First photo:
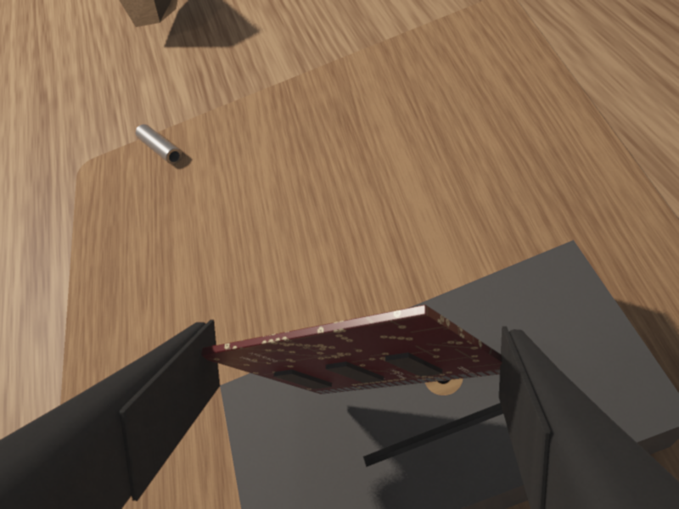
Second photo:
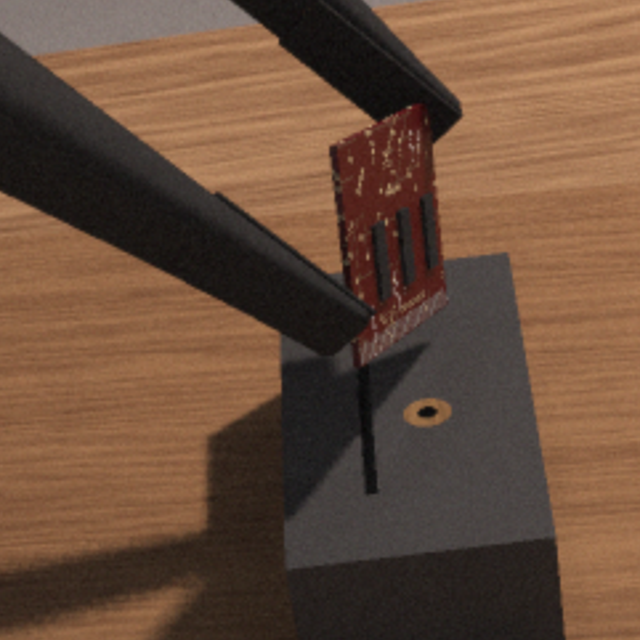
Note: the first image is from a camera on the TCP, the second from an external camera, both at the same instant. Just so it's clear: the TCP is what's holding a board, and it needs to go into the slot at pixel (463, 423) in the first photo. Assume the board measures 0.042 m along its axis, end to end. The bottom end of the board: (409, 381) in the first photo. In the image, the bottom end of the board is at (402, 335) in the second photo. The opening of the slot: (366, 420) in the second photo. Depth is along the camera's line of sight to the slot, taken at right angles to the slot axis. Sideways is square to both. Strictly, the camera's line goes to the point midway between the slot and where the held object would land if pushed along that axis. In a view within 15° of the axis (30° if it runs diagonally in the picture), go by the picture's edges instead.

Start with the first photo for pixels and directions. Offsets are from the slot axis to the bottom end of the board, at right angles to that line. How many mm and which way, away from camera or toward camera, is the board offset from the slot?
10.1 mm away from the camera.
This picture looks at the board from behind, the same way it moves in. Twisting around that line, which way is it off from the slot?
Clockwise.
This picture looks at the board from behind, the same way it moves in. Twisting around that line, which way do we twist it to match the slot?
Counterclockwise.
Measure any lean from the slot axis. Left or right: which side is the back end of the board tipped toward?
Left
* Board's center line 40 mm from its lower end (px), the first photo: (303, 337)
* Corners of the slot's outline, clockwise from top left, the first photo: (362, 456), (562, 378), (568, 388), (366, 467)
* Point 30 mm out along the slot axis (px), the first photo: (448, 385)
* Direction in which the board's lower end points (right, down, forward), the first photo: [0.57, 0.37, 0.74]
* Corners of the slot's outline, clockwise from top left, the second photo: (354, 352), (367, 350), (378, 493), (364, 495)
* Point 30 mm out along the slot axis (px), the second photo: (346, 293)
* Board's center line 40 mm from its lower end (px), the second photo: (382, 135)
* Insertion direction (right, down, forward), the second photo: [0.09, 0.74, 0.67]
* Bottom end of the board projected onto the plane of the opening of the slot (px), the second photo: (410, 393)
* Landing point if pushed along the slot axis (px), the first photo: (419, 398)
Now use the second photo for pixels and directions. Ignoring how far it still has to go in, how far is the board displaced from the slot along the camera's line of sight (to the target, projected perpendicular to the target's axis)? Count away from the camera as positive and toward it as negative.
+7.5 mm
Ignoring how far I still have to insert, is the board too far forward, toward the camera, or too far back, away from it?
It's too far back.
